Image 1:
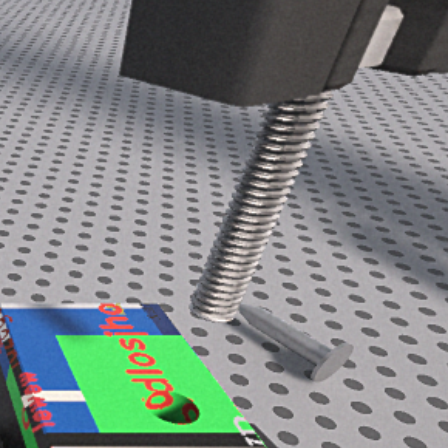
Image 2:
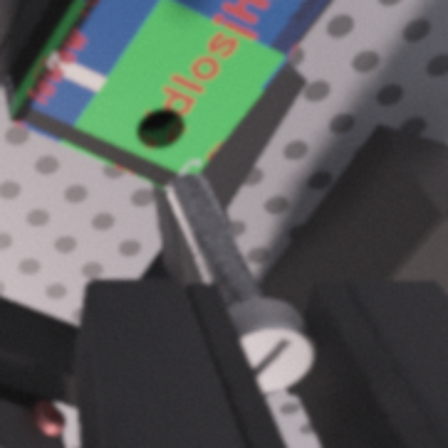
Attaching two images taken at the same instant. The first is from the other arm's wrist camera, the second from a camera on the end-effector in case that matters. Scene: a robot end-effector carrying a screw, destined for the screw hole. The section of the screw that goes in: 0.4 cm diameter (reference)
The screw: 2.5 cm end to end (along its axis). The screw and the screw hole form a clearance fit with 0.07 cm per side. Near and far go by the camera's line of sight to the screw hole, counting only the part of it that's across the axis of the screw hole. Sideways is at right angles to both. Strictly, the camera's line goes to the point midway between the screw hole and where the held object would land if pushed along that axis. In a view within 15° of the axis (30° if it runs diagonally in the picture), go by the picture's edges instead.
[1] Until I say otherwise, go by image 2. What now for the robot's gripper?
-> It's lined up and straight, so push it straight in.
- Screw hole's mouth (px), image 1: [171, 406]
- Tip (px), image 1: [210, 311]
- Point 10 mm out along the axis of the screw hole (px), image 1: [204, 327]
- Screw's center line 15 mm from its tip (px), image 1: [278, 150]
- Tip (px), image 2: [187, 187]
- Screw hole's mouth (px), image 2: [160, 128]
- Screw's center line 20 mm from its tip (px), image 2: [247, 320]
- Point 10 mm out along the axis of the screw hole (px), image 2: [183, 177]
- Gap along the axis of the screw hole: 11.8 mm
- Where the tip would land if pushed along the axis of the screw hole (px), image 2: [160, 128]
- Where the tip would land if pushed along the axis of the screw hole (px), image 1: [171, 406]
